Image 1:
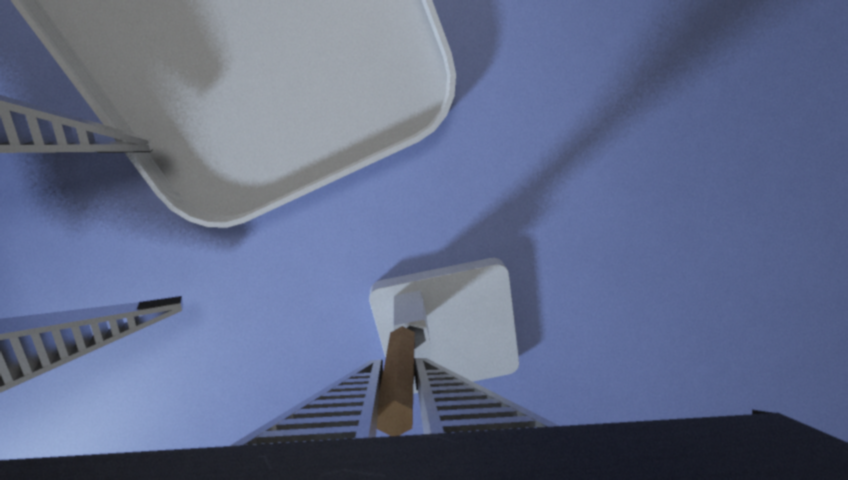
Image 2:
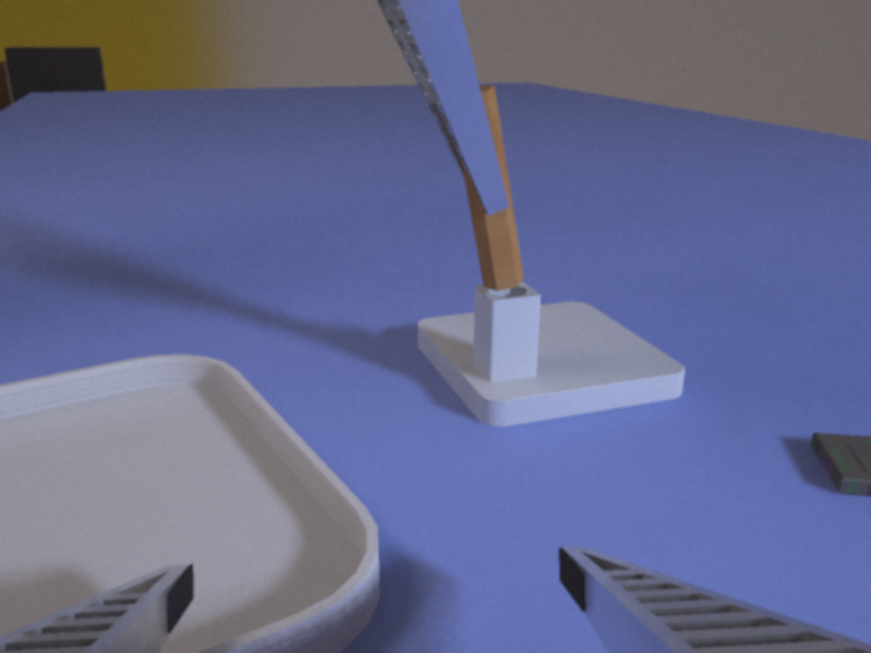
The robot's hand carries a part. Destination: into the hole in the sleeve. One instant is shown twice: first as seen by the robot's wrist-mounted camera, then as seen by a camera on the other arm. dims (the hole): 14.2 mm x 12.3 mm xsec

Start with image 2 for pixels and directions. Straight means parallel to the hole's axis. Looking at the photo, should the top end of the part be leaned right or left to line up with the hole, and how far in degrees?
Right, 11°
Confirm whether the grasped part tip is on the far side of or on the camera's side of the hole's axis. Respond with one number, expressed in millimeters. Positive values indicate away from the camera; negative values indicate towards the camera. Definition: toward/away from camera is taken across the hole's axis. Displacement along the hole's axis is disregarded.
-5.4
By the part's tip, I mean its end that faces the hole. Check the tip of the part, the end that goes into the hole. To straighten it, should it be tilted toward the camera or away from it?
Toward the camera
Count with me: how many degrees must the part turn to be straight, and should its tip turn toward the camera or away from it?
6 degrees, toward the camera.
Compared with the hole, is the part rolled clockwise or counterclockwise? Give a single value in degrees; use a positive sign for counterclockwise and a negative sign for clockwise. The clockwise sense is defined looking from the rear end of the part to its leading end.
-11
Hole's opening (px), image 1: [412, 337]
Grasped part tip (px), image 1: [402, 339]
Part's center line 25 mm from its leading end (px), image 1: [399, 364]
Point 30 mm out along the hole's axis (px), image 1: [415, 380]
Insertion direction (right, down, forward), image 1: [-0.07, -0.38, 0.92]
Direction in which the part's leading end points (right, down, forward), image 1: [-0.02, -0.19, 0.98]
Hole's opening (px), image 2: [507, 290]
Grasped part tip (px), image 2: [503, 282]
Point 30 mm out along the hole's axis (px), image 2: [511, 200]
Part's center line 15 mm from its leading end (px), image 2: [496, 238]
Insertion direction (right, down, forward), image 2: [-0.01, 0.93, 0.36]
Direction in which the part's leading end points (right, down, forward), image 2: [0.19, 0.88, 0.43]
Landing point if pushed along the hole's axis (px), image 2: [503, 295]
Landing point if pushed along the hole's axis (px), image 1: [402, 333]
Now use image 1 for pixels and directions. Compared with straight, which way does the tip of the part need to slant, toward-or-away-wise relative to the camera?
Toward the camera
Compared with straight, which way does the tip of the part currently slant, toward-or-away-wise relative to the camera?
Away from the camera
